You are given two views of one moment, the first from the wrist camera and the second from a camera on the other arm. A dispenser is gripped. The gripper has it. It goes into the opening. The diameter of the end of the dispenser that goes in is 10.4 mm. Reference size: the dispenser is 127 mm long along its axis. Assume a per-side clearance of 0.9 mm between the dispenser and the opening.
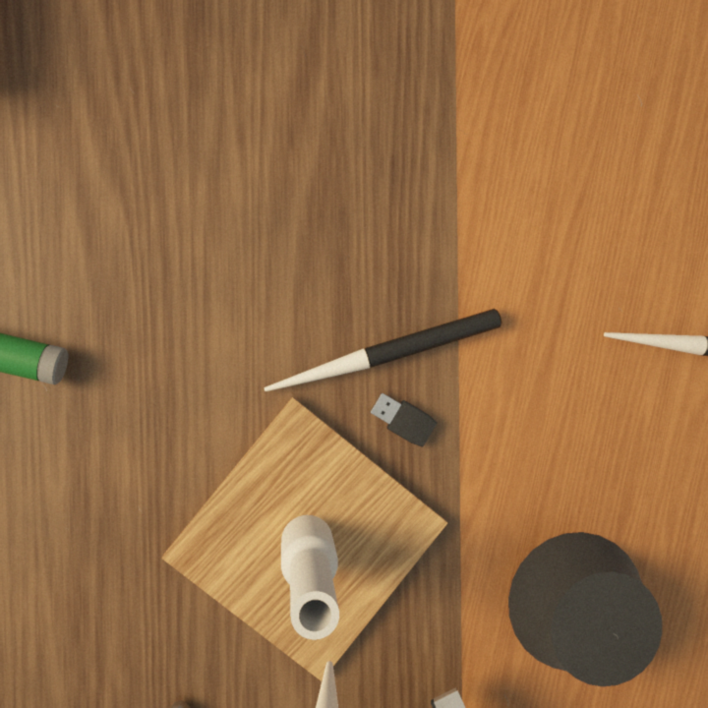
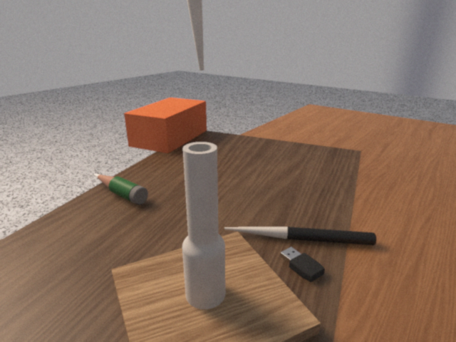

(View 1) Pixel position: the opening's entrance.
[315, 615]
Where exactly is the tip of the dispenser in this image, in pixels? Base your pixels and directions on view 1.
[329, 664]
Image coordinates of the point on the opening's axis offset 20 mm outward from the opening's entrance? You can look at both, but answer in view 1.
[317, 637]
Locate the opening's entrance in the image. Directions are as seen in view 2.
[200, 147]
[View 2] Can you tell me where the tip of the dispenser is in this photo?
[201, 70]
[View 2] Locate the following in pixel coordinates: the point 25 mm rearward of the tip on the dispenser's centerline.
[195, 11]
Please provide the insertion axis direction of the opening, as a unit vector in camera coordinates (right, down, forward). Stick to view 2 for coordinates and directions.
[0.00, 0.91, 0.41]
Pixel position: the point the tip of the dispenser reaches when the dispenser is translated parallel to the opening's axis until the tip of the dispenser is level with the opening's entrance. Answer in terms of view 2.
[204, 148]
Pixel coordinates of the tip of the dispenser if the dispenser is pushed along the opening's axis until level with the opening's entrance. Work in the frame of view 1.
[323, 617]
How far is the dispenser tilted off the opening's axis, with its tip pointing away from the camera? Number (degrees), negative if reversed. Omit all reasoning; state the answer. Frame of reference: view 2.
-2
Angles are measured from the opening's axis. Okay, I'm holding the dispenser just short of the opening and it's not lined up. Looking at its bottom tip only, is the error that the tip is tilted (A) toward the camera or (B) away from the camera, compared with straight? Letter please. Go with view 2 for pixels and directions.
A
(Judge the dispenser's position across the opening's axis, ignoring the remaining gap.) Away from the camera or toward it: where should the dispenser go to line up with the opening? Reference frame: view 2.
Away from it
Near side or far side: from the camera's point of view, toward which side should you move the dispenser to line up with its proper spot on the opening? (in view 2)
Far side
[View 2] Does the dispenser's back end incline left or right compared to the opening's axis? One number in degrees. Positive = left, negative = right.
4
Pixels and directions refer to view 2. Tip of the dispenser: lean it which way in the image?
Left
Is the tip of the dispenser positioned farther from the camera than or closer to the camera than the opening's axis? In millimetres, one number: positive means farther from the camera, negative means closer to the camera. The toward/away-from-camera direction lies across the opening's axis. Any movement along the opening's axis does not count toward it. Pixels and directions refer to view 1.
1
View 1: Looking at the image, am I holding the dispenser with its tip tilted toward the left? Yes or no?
No
